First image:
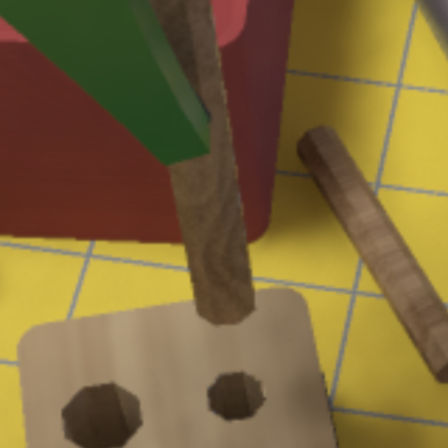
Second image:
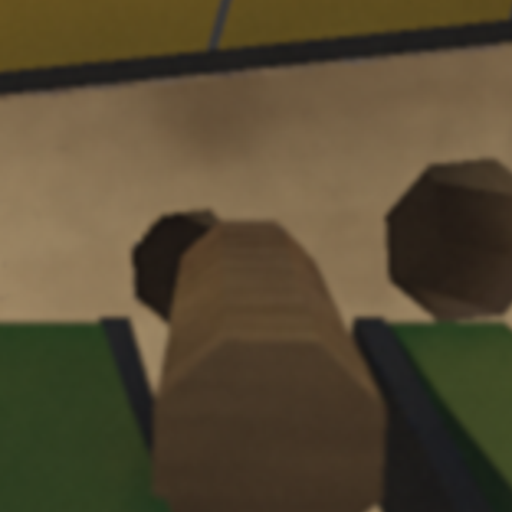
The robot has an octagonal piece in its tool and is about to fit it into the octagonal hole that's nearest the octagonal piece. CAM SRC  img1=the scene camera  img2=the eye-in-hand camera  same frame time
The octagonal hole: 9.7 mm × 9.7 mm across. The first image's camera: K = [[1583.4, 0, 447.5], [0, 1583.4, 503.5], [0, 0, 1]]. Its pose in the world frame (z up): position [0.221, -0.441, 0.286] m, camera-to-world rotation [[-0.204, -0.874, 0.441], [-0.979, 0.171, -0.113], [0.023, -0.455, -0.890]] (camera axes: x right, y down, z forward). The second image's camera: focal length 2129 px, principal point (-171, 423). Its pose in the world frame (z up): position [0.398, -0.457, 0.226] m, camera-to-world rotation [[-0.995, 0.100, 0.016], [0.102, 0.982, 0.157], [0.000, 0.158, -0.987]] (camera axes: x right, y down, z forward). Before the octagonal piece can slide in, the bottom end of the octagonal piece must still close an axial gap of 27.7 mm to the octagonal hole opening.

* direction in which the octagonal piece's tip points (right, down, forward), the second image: [0.18, -0.17, 0.97]
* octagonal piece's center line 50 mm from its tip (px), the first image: (182, 45)
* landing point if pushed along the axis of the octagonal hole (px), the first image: (242, 392)
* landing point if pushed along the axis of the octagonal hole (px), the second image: (184, 254)
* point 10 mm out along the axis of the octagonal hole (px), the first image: (229, 365)
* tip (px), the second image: (246, 284)
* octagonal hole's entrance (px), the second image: (189, 268)

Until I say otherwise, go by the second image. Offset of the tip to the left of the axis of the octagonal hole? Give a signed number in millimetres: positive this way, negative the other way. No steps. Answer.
0.5

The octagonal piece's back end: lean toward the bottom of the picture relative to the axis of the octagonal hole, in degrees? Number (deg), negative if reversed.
0.7
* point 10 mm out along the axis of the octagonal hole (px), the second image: (210, 278)
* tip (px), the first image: (226, 303)
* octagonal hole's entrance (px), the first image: (235, 395)

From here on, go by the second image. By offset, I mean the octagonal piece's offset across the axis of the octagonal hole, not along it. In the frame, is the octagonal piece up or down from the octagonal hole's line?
It's up from the line in the frame.

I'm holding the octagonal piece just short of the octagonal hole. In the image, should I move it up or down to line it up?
down

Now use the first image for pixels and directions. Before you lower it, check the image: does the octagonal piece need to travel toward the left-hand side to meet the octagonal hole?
Yes

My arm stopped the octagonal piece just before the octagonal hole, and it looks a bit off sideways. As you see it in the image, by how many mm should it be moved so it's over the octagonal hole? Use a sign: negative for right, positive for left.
+1.2 mm
